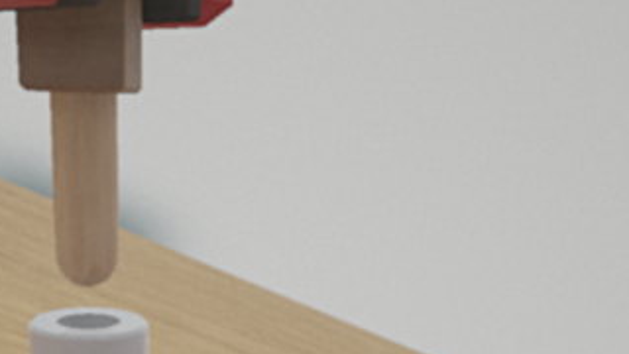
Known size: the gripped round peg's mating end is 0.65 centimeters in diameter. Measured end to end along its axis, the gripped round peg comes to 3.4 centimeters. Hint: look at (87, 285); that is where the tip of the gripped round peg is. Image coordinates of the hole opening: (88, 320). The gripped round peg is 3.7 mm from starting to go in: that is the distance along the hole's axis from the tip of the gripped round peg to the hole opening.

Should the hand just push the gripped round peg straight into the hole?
Yes. It's lined up and straight, so slide it straight in.
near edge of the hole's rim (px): (88, 329)
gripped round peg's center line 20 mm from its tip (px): (83, 73)
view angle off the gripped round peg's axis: 78.1°
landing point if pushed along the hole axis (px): (88, 320)
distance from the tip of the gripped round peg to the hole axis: 0.0 mm
